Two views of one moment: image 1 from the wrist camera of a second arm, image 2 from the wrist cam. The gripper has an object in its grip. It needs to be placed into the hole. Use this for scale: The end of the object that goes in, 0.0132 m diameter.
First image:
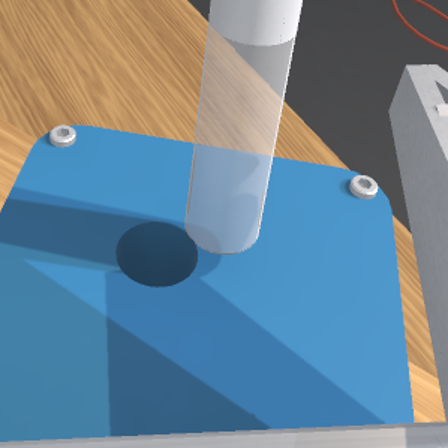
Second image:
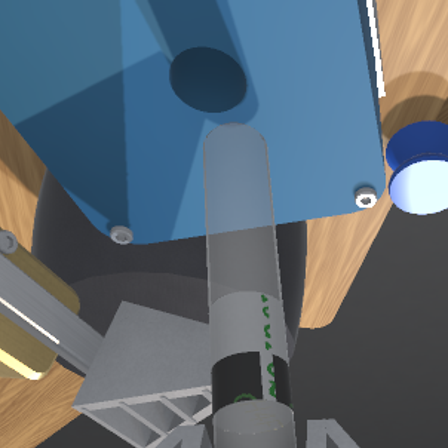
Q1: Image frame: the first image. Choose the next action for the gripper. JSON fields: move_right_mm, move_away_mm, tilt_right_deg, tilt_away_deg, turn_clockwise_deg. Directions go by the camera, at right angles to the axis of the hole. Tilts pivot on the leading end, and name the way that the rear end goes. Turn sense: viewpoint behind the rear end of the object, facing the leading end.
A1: {"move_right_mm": -10.9, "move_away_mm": -1.6, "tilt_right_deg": 0, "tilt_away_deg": -5, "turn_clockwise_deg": 0}
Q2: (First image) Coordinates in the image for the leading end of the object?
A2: (221, 230)
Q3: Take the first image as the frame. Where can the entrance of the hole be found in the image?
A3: (157, 253)
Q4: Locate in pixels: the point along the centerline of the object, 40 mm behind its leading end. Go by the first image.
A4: (251, 32)
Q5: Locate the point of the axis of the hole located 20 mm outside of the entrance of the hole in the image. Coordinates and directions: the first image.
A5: (164, 172)
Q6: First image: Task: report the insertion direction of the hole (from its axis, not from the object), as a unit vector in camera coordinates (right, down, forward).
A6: [-0.07, 0.82, 0.57]
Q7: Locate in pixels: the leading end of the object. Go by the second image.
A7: (235, 146)
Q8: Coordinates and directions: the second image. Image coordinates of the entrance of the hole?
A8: (208, 81)
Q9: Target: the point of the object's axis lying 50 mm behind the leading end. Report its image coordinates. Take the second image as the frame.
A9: (249, 353)
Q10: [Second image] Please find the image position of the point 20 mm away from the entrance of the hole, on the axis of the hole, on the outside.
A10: (202, 157)
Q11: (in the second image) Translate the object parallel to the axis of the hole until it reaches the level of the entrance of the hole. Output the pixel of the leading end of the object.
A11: (236, 123)
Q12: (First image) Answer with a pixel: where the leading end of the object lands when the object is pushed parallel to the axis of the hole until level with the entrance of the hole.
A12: (217, 254)
